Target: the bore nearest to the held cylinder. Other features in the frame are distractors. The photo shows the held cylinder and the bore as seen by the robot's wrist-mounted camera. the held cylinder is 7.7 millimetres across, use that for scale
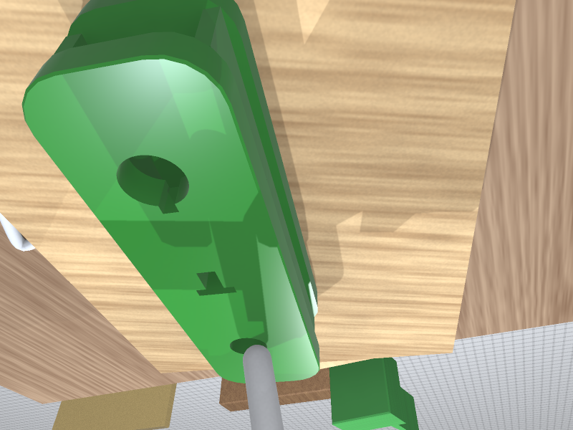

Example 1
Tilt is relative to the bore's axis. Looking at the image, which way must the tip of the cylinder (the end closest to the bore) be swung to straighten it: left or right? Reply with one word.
right

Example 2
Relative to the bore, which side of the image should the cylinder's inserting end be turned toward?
Right

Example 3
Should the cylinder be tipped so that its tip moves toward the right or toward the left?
Its tip should move toward the right.

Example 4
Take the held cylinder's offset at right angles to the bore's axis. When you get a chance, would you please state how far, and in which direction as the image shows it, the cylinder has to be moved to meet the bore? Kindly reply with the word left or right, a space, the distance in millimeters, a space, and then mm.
left 2 mm

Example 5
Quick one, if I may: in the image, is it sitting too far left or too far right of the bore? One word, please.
right
